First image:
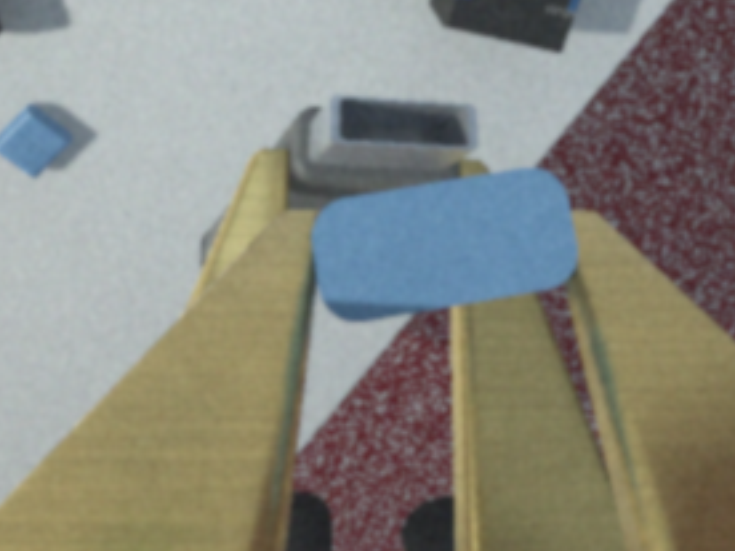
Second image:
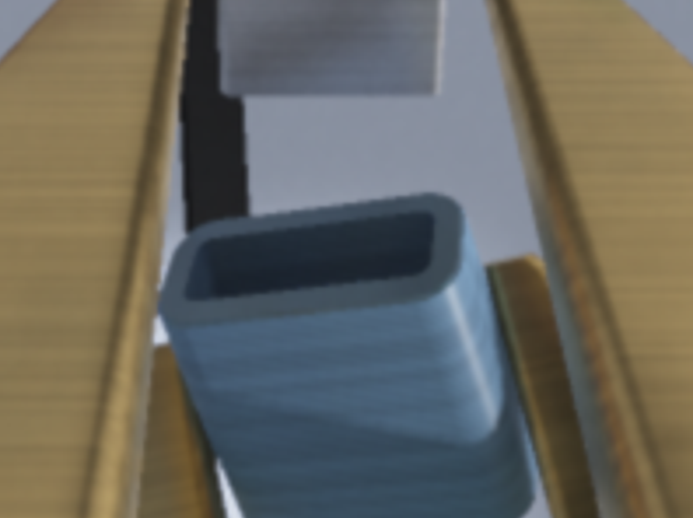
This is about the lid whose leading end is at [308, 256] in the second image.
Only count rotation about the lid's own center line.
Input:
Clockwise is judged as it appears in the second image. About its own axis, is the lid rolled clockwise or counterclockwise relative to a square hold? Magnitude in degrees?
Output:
Clockwise, 10°
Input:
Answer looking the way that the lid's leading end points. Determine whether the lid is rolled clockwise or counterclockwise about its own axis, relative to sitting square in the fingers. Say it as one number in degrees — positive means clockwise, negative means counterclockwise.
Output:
-10
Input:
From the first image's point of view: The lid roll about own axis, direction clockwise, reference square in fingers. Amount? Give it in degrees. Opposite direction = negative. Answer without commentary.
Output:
-10
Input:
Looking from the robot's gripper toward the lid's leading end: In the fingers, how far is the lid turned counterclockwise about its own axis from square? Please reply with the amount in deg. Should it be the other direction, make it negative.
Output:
+10
